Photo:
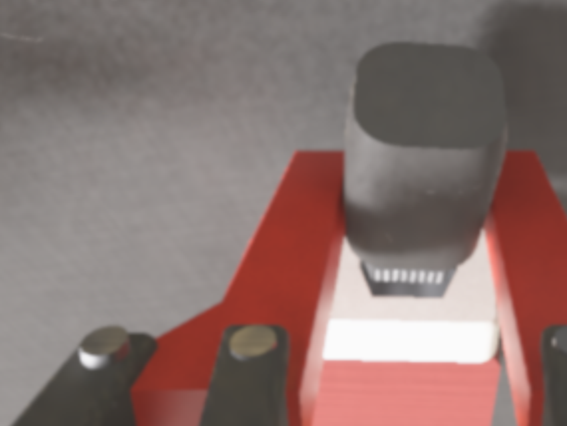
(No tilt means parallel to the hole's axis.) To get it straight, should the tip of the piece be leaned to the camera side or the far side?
Lean it 6.8° to the camera side.

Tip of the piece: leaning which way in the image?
Left

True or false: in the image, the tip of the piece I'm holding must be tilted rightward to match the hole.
True
